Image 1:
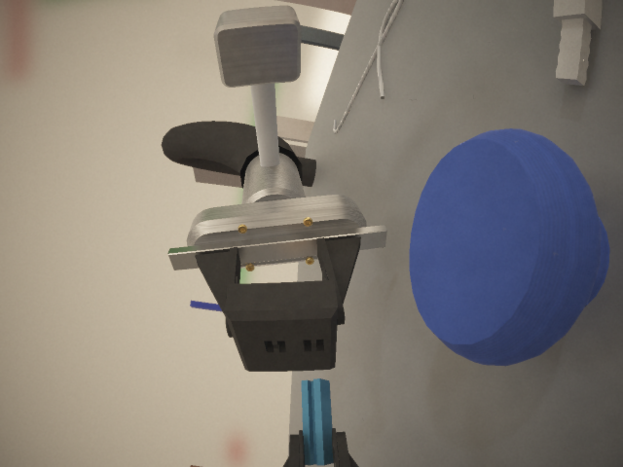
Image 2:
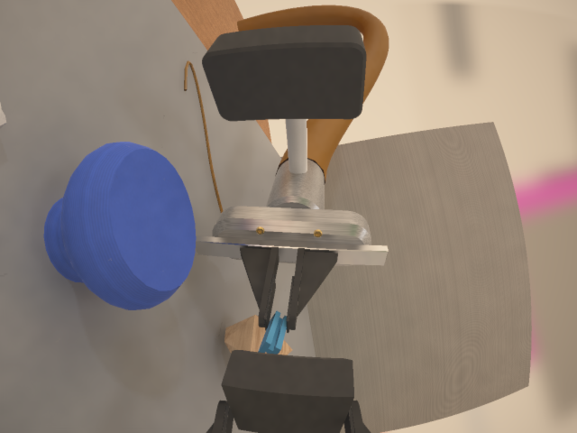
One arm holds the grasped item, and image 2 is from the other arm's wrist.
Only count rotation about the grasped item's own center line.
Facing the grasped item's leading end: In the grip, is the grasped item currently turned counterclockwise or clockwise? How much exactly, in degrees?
29 deg clockwise
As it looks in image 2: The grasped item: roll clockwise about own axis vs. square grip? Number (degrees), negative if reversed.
29
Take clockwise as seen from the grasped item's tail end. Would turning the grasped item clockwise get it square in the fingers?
Yes
